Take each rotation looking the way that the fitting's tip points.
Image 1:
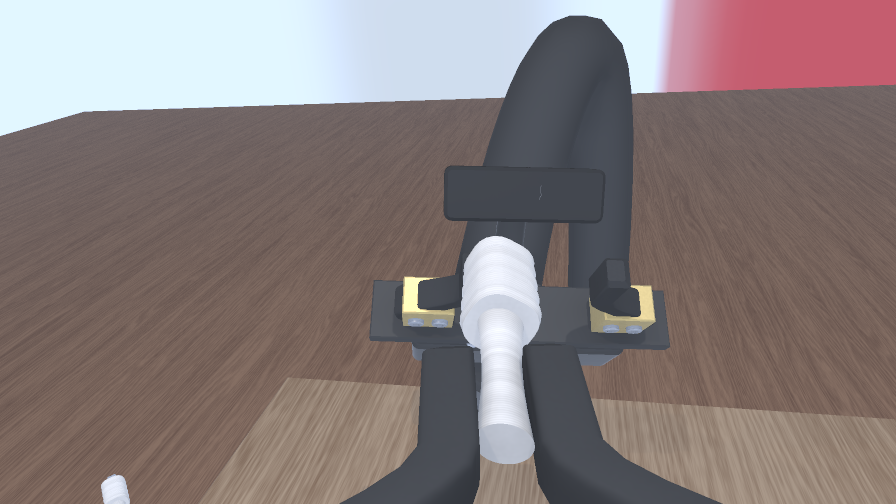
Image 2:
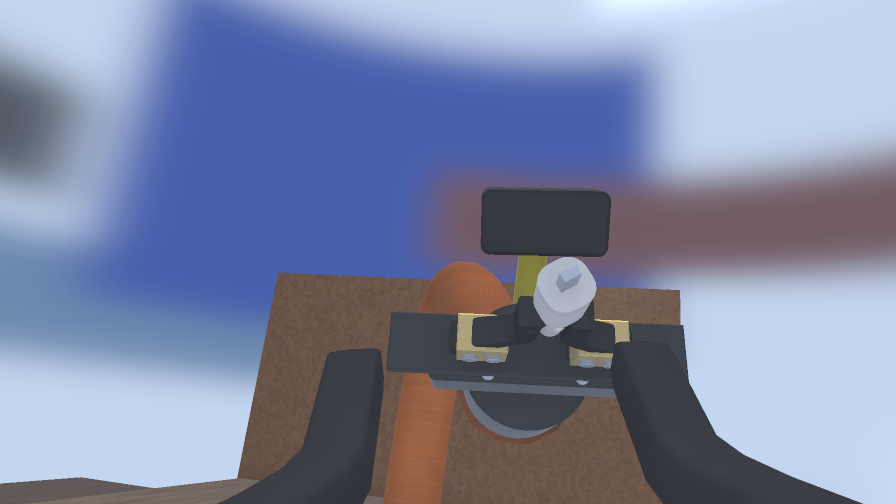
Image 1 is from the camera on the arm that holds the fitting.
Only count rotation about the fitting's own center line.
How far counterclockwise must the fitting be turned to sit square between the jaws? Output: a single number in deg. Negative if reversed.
30.2
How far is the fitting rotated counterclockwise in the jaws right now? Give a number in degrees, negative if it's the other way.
-30.2
